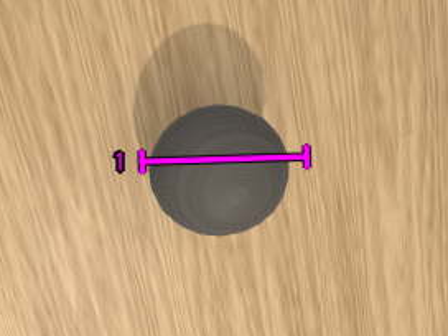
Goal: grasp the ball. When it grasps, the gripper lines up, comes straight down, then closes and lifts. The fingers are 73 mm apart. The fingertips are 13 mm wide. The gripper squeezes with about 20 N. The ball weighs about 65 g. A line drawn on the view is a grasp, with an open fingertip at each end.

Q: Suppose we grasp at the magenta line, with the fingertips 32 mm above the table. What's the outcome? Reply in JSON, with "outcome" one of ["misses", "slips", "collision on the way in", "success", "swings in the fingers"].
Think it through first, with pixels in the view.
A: Open fingertips: (142, 161) and (306, 156)
Way in: clear.
The fingers overlap it by 27 mm from their tips.
Width at the pads: 56 mm
Once gripped, the pads press on it about 15° from head-on.
Weight: about 65 g
Center of mass: (216, 170), 6 mm horizontally from the middle of where it's gripped
The pads can hold that.
Answer: {"outcome": "success"}
